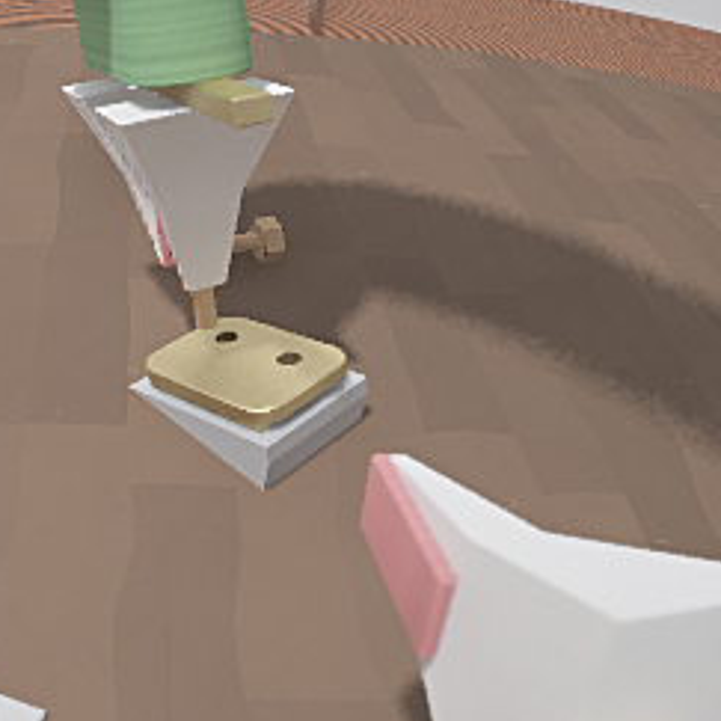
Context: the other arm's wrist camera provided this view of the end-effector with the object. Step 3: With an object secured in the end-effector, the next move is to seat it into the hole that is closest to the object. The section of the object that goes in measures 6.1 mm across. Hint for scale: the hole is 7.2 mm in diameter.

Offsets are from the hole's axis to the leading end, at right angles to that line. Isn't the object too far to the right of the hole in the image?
No

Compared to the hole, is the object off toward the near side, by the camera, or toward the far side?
Toward the near side, 4.7 mm.

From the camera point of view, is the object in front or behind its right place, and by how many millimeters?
In front, 4.7 mm

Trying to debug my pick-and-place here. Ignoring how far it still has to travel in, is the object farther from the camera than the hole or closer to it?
Closer
